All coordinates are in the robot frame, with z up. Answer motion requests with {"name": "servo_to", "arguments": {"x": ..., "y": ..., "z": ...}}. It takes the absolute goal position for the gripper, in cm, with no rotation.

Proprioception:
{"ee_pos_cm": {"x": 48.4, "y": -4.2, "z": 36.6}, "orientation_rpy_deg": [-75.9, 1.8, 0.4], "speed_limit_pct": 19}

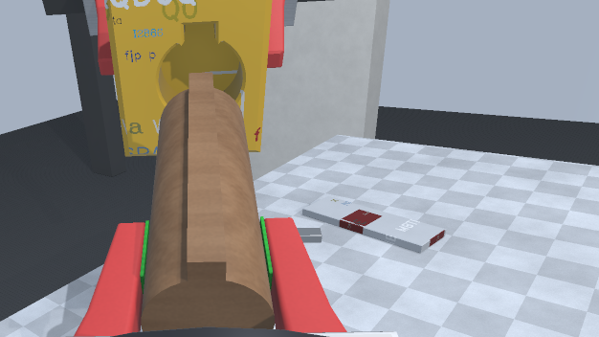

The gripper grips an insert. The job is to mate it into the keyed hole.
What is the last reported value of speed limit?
19%
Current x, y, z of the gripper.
{"x": 48.4, "y": -4.2, "z": 36.6}
